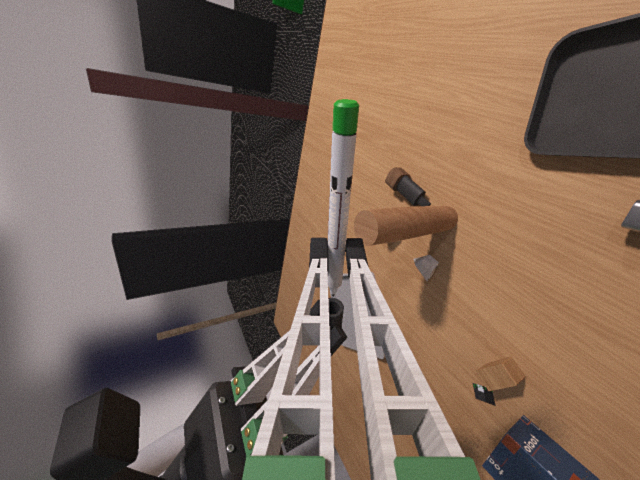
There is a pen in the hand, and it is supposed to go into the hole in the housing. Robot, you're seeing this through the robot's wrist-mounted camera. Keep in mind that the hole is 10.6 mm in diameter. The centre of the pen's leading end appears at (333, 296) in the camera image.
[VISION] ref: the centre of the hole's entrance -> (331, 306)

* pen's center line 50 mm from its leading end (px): (337, 231)
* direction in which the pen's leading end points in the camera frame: [-0.01, 0.78, 0.63]
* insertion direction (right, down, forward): [-0.01, 0.79, 0.61]
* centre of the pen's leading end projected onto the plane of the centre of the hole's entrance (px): (332, 309)
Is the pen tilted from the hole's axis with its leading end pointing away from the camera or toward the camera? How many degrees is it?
away, 1 degree
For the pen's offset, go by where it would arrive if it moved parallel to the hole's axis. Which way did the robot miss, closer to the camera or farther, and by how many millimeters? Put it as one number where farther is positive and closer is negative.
-2.0 mm
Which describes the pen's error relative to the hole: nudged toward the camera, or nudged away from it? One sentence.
It's nudged toward the camera.
